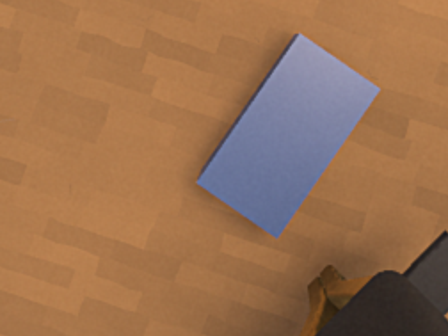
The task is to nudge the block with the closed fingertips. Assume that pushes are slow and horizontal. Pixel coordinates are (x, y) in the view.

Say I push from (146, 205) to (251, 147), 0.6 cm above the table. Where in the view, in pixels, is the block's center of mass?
(286, 131)

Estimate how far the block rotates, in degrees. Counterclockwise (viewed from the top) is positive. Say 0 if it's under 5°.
0
